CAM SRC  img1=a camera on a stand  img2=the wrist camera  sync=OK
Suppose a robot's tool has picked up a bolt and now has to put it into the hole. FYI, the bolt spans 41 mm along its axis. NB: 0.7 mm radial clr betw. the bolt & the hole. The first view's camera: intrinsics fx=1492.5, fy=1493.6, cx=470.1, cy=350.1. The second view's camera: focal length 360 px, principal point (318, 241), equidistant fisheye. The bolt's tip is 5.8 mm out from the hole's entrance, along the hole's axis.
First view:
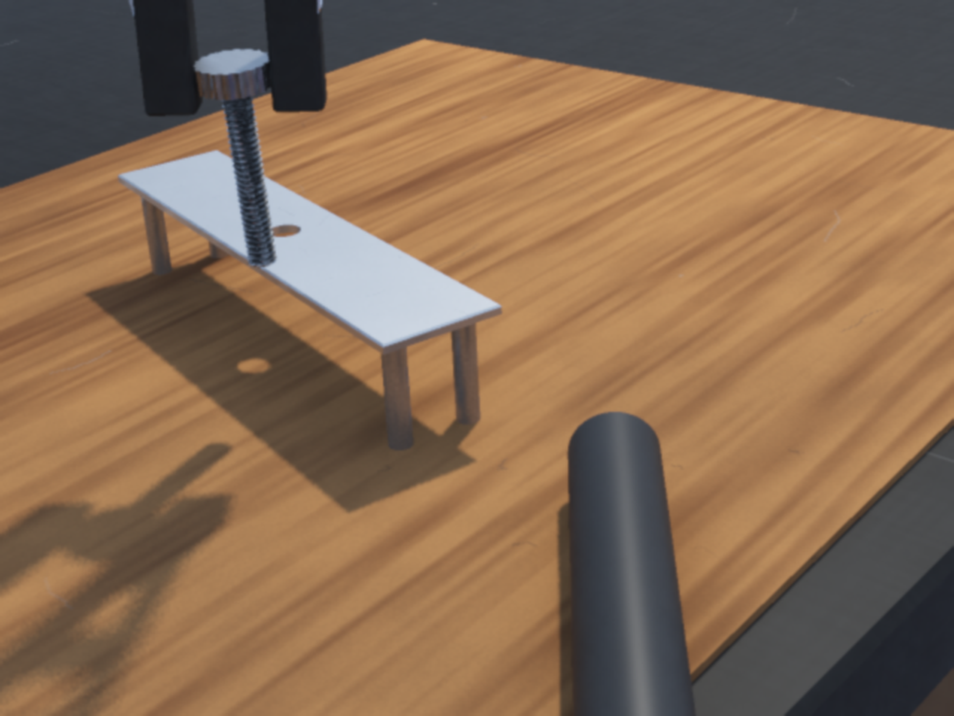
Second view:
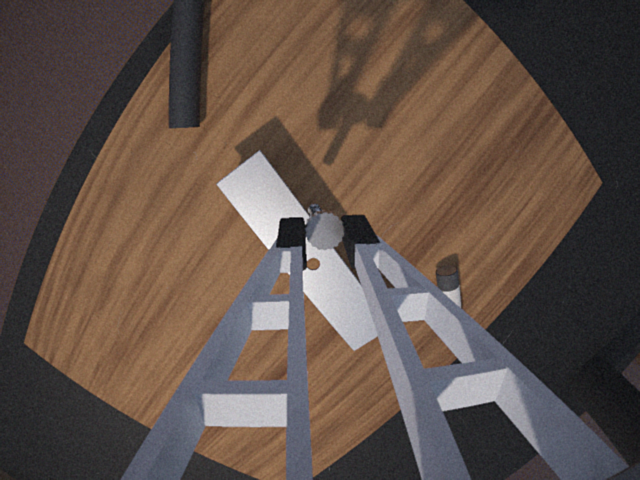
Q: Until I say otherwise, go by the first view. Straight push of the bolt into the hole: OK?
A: No. Swing the bolt's back end 3 deg to the far side, pivoting on its tip. Shift the bolt 5.2 mm right and 30.0 mm to the far side. Then guide it straight in.
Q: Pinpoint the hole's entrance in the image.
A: (284, 230)
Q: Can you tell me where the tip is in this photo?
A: (262, 261)
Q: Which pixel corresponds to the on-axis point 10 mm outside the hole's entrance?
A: (279, 187)
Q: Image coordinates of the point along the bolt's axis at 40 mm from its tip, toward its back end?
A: (232, 68)
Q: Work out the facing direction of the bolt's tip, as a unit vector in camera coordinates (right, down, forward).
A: [0.07, 0.87, 0.49]
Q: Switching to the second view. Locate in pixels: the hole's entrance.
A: (313, 264)
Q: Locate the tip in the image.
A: (314, 209)
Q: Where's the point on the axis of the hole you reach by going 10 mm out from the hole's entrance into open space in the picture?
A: (314, 272)
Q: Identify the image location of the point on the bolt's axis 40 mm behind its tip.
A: (324, 230)
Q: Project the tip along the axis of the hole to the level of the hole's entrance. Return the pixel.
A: (313, 206)
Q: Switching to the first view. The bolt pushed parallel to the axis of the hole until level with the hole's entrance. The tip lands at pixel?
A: (265, 287)
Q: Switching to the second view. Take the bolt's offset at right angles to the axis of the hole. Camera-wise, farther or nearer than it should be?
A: Nearer
